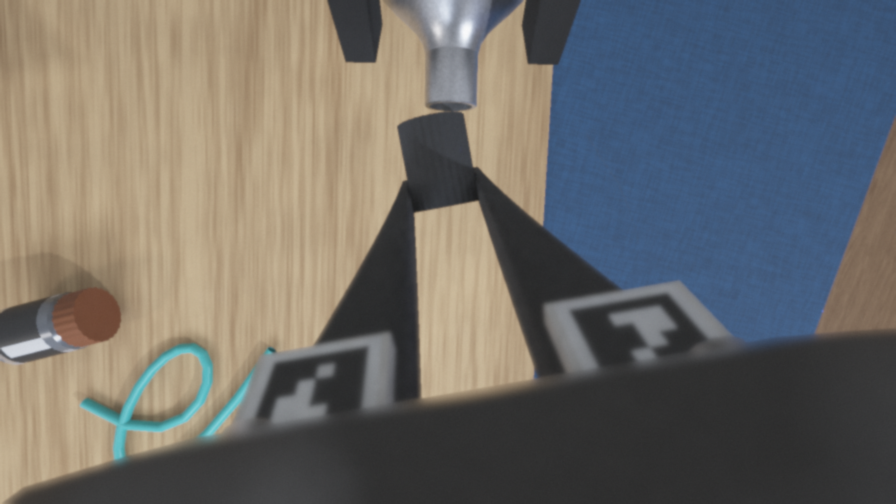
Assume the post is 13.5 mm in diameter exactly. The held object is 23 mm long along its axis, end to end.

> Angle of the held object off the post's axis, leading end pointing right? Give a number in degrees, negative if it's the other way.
-11

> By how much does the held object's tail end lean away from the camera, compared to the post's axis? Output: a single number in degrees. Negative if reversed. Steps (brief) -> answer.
If it were straight, the held object would be seen about 81° from end-on
It's seen about 79° from end-on
Its tail end leans 81 - 79 = 2° toward the camera, so its leading end points away from the camera
Answer: -2
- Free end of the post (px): [450, 106]
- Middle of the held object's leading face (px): [430, 121]
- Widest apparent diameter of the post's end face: 52 px
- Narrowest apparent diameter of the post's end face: 11 px
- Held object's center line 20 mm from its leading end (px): [444, 196]
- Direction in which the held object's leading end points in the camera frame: [-0.18, -0.98, -0.08]
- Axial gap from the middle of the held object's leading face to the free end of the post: 3.2 mm
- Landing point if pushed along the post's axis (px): [430, 108]
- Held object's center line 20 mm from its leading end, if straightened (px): [429, 197]
